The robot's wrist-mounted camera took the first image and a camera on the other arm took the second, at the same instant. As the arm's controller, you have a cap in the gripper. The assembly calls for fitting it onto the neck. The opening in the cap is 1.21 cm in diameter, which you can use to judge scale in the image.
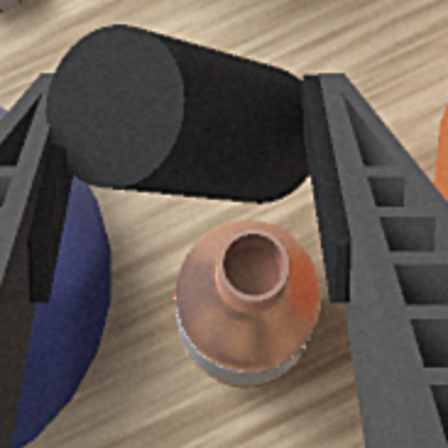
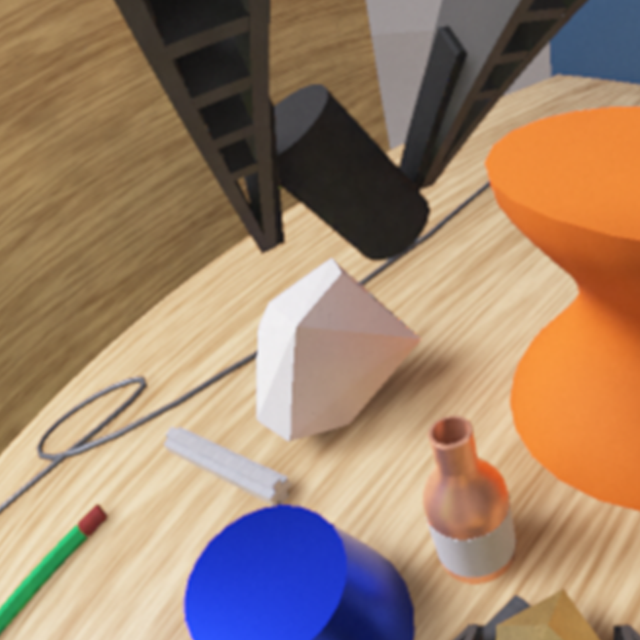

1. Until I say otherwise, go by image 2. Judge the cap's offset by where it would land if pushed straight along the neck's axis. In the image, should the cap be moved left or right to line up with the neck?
Right
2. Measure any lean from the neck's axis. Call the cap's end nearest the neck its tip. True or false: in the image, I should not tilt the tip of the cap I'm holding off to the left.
False
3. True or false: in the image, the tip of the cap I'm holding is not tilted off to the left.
True
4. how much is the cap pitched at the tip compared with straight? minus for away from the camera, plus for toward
-19°
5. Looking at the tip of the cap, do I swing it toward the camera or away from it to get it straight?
Toward
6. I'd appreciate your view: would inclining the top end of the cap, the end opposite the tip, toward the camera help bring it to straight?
No
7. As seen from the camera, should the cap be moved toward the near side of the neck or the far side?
near
